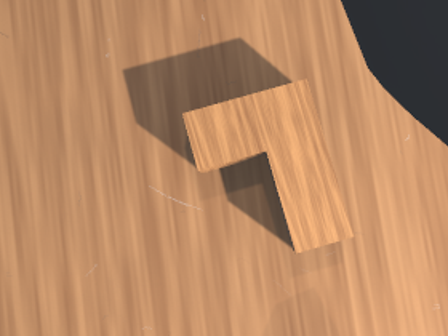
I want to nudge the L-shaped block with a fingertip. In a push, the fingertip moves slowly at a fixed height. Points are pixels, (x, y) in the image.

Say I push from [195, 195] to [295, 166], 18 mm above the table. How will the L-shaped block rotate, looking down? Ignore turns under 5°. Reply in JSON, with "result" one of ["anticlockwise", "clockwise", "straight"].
{"result": "anticlockwise"}
